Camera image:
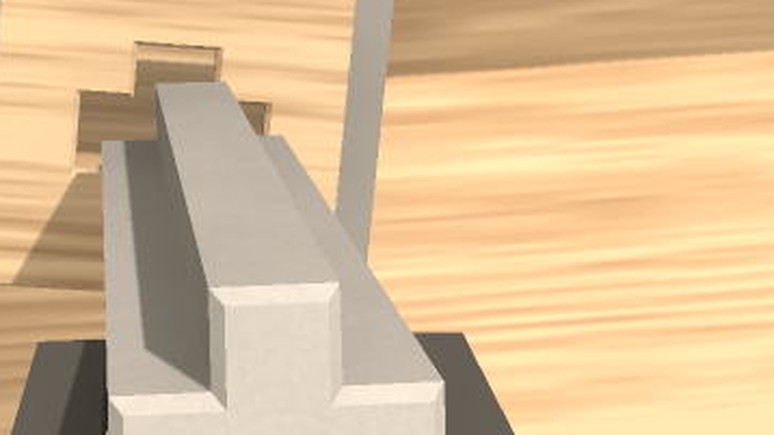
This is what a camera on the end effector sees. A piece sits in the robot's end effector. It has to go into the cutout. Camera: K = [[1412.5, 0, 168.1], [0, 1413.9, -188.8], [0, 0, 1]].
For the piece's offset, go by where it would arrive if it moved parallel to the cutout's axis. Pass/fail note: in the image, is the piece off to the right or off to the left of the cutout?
Off to the right
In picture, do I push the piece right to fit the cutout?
No
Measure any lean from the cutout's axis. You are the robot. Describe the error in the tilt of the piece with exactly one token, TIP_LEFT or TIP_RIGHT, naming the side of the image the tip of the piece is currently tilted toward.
TIP_LEFT
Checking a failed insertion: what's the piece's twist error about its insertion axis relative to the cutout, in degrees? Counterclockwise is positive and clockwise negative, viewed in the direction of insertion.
6°
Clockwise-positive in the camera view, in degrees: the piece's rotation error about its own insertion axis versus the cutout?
-6°
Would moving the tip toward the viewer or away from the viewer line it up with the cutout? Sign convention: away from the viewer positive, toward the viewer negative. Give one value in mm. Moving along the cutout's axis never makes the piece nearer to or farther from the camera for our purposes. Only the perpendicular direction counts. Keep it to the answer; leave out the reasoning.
-3
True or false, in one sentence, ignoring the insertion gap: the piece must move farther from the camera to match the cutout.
False, it must not move farther from the camera.
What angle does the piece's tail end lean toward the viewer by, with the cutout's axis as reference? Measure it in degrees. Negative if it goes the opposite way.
9
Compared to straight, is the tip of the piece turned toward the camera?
No
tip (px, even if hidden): (192, 171)
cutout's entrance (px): (170, 139)
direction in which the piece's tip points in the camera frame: [-0.05, 0.03, 1.00]
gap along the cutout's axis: 7 mm
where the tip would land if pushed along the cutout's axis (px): (190, 155)
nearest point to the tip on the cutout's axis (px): (171, 155)
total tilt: 9 deg
